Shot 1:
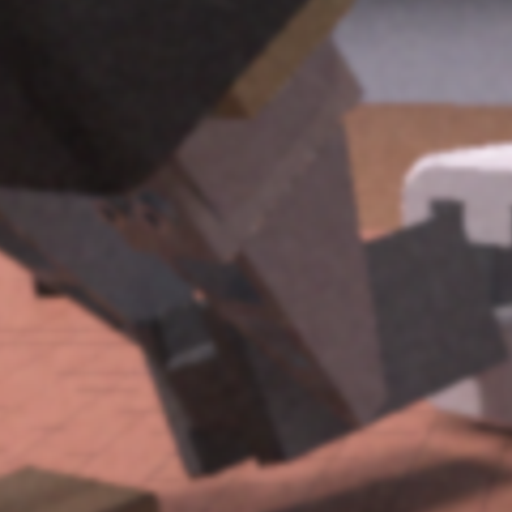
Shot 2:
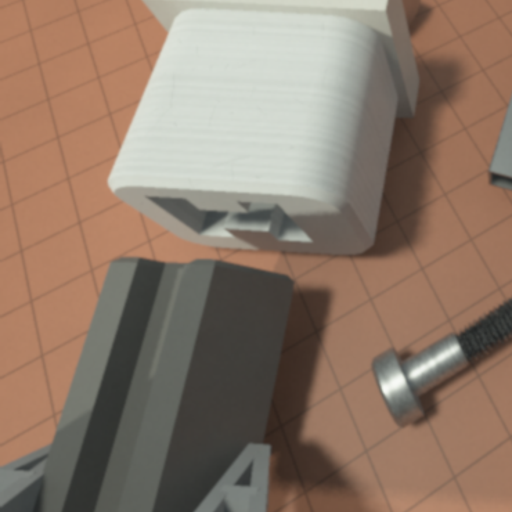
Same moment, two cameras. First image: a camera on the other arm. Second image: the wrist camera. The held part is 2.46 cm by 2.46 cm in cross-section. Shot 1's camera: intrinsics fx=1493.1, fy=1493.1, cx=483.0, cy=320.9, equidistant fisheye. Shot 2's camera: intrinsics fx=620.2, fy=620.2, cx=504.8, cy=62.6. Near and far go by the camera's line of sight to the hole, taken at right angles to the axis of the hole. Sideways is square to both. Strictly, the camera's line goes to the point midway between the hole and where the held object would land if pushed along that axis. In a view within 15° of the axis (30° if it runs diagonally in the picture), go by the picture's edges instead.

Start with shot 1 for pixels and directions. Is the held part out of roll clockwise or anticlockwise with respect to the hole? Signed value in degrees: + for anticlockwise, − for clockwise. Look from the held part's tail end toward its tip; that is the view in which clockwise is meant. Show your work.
Across its tip, its midline runs from (414, 231) to (459, 362)
Matched to the hole, that would run from (428, 229) to (444, 362)
So it's rolled about 17° anticlockwise
Final answer: 17
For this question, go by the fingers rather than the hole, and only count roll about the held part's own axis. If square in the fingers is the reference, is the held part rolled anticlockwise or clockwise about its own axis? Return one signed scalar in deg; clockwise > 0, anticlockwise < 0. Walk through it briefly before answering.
Across its tip, its midline runs from (414, 231) to (459, 362)
Square in the fingers, that would run from (428, 229) to (444, 362)
So it's rolled about 17° anticlockwise
Final answer: -17
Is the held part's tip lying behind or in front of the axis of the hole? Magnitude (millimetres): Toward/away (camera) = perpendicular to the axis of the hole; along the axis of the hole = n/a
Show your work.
Shot 1: tip at (436, 296), hole at (489, 281)
Shot 2: tip at (209, 266), hole at (235, 220)
Let g be the gap along the axis, d the offset away from shot 1's camera, and s the offset downward in shot 1
s ≈ 0.4 mm
In shot 1 it looks 8.8 mm out along the axis: 0.67 g + 0.74 d = 8.8
In shot 2 it looks 9.6 mm out along the axis: 0.97 g + 0.16 d + 0.19 s = 9.6
Solving: g = 9.2 mm, d = 3.5 mm
Final answer: 3.5 mm behind
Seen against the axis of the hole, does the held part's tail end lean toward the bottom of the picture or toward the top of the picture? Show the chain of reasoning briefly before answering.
Tip at (436, 296)
30 mm back along its center line: (298, 353)
If it were straight, that would be at (297, 330)
The difference has a component of 22.1 px toward the bottom of the picture
At about 6.84 px/mm, that's 22.1 / 6.84 = 3.2 mm
Its tail end leans asin(3.2 / 30) = 6° that way, so its tip points toward the top of the picture
Final answer: down
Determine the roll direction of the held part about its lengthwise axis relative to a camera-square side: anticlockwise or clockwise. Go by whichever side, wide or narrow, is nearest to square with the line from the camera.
clockwise
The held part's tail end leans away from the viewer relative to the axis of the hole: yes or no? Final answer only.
yes
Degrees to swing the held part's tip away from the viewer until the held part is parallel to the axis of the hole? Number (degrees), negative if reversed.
2
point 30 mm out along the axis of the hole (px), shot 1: (357, 313)
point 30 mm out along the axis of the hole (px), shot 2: (188, 380)
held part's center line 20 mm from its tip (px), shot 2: (181, 375)
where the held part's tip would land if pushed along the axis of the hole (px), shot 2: (222, 221)
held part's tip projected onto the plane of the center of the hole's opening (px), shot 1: (474, 287)
